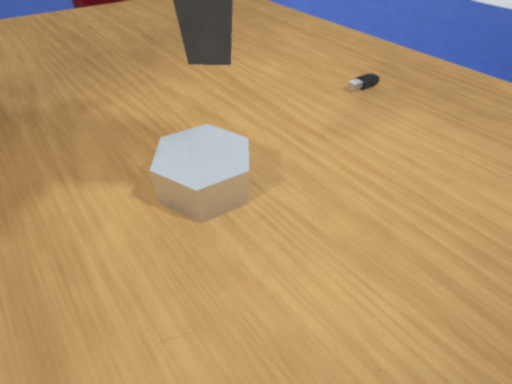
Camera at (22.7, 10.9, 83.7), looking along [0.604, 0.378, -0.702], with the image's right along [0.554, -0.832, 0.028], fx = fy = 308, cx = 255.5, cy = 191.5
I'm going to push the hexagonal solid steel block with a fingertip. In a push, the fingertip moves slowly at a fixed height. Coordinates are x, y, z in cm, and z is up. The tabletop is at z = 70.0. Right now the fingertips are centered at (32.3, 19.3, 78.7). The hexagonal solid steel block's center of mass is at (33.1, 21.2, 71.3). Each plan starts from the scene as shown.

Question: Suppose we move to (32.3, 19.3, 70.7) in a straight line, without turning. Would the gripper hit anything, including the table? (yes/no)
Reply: yes

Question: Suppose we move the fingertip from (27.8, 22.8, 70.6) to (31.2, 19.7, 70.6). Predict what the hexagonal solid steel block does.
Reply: It slides, and turns counterclockwise by about 30° (seen from above).

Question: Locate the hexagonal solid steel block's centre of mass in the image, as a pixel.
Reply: (204, 170)

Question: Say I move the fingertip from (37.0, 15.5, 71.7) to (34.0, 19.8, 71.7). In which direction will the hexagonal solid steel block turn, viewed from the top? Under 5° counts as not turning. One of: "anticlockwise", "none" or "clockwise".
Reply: none

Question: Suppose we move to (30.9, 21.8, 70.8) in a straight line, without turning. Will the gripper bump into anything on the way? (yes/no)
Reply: yes
